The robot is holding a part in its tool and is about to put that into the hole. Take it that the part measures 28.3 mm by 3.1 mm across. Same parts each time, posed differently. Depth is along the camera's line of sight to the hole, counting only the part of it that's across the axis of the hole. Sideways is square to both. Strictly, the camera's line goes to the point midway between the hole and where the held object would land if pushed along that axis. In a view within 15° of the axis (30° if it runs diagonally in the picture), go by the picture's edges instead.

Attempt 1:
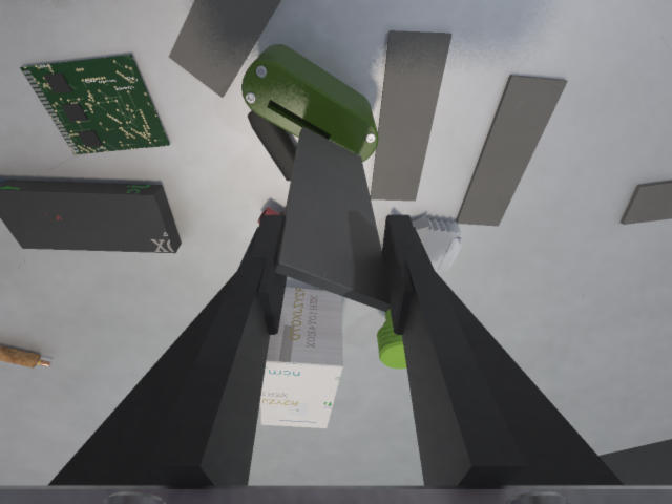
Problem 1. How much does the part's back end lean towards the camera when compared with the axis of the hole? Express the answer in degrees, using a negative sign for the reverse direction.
2.3

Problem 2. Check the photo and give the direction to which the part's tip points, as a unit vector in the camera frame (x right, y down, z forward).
[-0.02, -0.61, 0.79]

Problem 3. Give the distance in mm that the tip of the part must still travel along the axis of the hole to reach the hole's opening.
5.2 mm

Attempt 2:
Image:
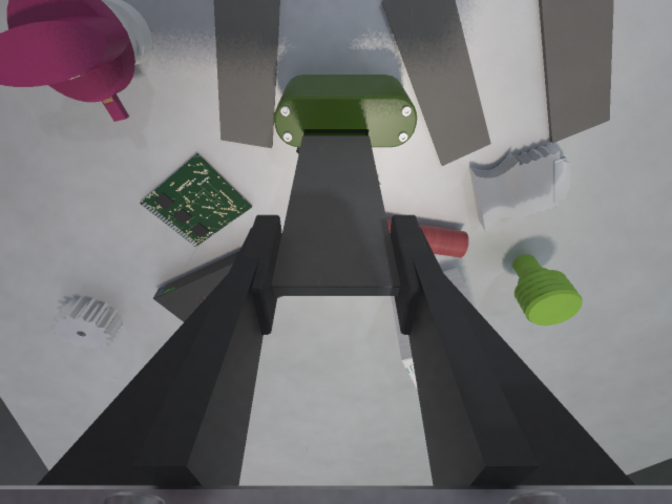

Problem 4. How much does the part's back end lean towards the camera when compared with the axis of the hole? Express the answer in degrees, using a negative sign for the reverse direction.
0.0

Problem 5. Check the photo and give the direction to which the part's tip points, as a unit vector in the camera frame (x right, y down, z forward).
[0.00, -0.64, 0.77]

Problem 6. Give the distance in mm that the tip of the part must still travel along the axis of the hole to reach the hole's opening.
7.1 mm

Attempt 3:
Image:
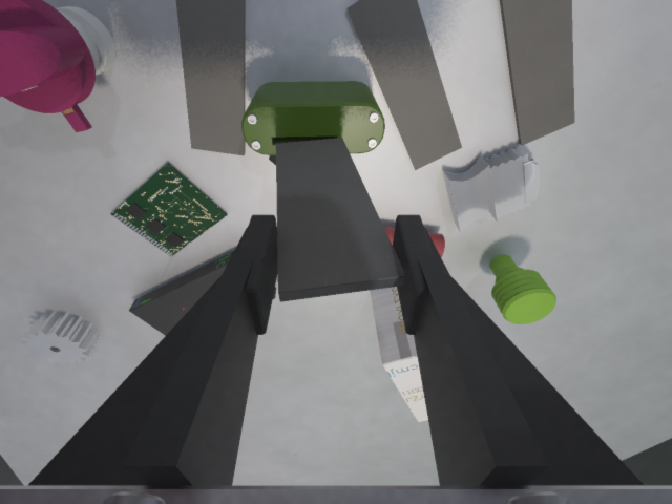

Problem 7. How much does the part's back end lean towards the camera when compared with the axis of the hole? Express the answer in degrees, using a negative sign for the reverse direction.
1.6

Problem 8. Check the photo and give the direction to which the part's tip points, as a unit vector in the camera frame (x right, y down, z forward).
[-0.15, -0.62, 0.77]

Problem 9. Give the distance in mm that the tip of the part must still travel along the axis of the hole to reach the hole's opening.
5.4 mm

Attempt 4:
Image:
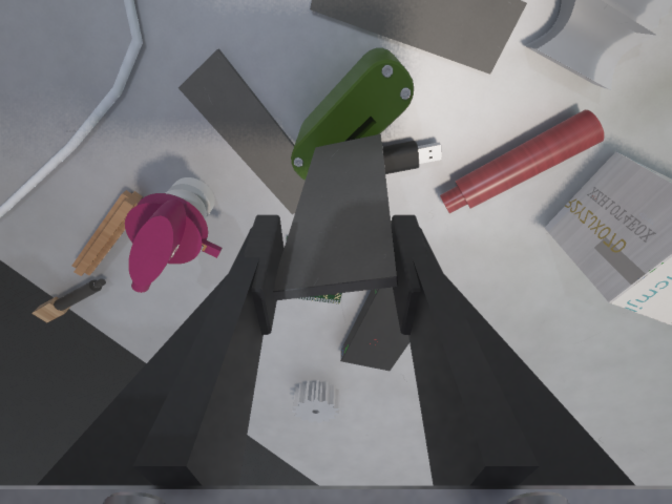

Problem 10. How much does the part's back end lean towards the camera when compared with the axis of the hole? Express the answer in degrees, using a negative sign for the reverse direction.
-0.7

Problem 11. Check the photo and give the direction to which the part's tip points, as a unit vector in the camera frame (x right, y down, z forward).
[0.07, -0.62, 0.78]

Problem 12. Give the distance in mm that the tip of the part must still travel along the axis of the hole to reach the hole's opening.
0.8 mm

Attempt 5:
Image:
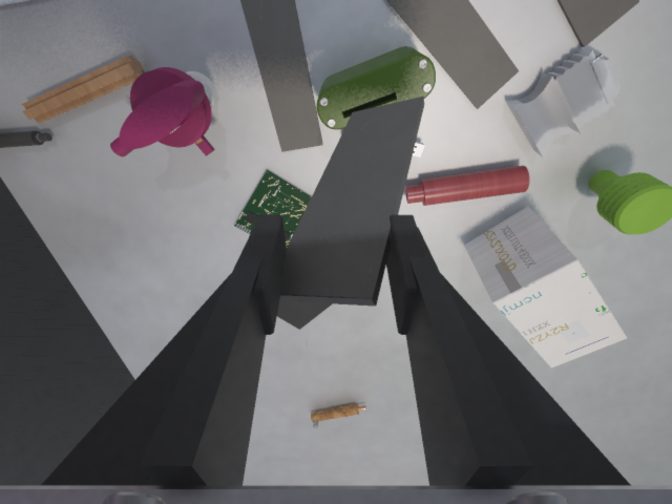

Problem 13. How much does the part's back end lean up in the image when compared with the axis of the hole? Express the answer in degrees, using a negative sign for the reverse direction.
-15.3

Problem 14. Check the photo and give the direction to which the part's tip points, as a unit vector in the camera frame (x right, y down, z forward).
[0.28, -0.76, 0.59]

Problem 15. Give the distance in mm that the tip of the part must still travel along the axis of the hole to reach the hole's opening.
Hard to tell when looking along the axis: probably 30 to 50 mm. A side view would settle it.

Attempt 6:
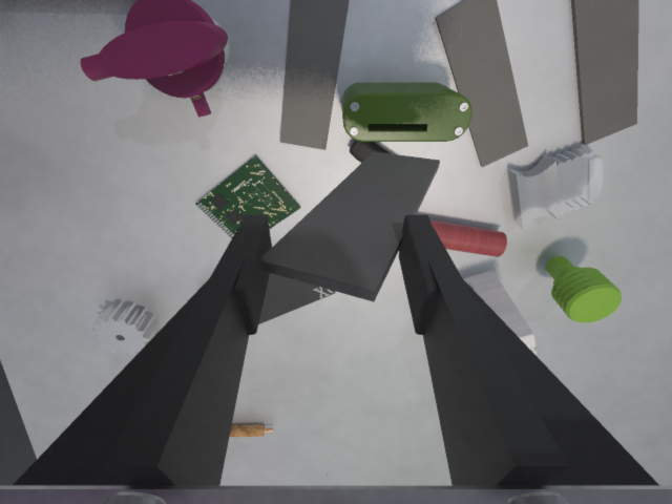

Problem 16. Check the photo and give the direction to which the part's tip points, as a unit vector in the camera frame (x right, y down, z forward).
[0.39, -0.52, 0.76]

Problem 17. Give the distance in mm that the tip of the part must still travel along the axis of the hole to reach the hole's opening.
29.2 mm

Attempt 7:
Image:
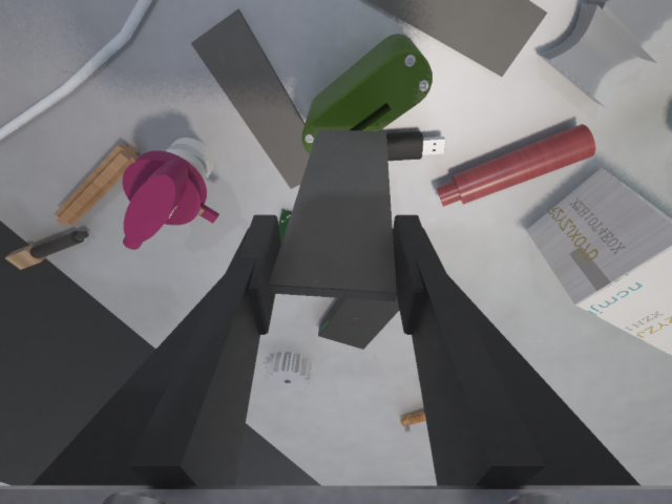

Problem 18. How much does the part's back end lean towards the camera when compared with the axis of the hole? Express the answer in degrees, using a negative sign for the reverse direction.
-1.0

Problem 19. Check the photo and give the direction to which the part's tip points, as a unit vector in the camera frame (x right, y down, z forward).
[0.09, -0.67, 0.74]

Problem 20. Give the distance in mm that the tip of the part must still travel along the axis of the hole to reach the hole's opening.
8.4 mm

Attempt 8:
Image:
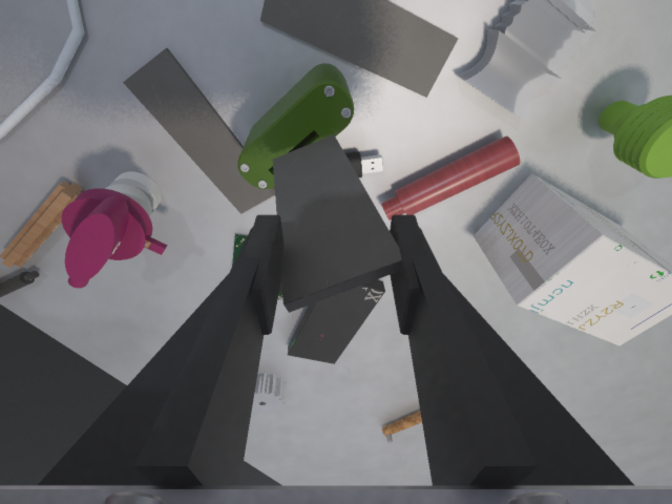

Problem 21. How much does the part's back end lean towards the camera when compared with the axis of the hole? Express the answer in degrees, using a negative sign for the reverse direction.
3.6

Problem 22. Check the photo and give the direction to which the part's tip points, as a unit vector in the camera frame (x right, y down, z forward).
[-0.18, -0.58, 0.79]

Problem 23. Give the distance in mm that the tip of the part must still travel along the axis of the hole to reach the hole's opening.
7.5 mm
